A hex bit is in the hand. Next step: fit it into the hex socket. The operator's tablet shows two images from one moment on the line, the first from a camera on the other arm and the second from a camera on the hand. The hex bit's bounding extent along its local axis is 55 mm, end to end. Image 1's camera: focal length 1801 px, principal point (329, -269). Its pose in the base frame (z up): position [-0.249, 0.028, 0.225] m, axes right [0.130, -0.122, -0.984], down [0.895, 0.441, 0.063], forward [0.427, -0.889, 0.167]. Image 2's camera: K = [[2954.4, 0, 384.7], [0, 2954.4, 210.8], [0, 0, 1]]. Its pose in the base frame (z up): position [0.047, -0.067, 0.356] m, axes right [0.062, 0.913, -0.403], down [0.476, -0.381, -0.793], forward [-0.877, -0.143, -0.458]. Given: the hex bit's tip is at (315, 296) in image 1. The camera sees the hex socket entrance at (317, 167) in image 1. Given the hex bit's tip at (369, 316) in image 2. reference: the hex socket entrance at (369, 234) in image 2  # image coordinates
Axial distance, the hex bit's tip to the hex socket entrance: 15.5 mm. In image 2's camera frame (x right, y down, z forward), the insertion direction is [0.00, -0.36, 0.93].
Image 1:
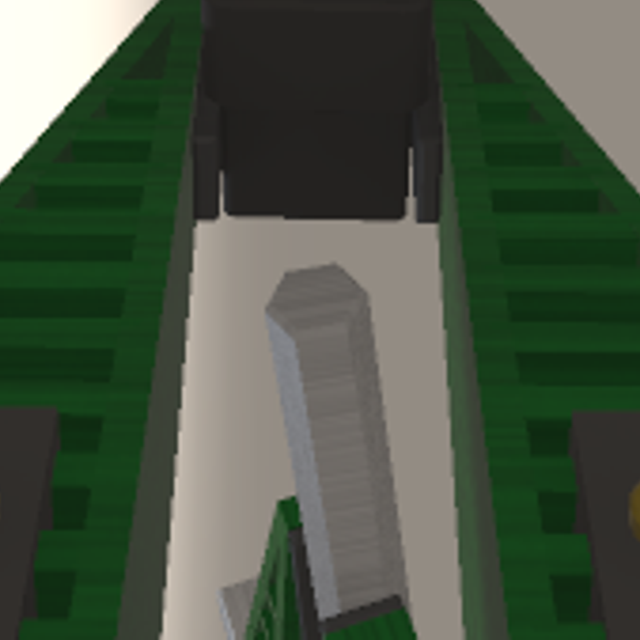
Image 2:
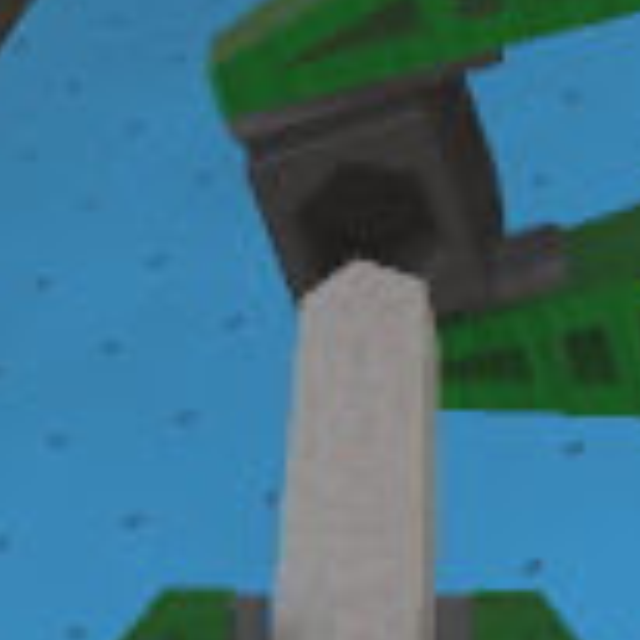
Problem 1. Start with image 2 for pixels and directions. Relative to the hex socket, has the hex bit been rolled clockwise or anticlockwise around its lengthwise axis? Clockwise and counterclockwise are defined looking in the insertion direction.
clockwise
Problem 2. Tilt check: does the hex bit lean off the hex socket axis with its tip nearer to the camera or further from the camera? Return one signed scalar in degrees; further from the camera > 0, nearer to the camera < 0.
-7
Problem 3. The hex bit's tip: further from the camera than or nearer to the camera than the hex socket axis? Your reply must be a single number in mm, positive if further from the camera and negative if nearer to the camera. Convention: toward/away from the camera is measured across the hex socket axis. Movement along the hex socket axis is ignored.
-0.1
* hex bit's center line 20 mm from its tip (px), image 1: (337, 437)
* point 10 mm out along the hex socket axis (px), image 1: (316, 252)
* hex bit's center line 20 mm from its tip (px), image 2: (362, 478)
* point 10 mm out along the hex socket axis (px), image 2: (369, 286)
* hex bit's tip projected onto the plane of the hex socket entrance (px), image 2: (369, 234)
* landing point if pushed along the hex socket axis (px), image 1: (316, 167)
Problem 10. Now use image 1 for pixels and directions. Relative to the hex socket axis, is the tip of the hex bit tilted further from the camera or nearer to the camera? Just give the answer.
nearer
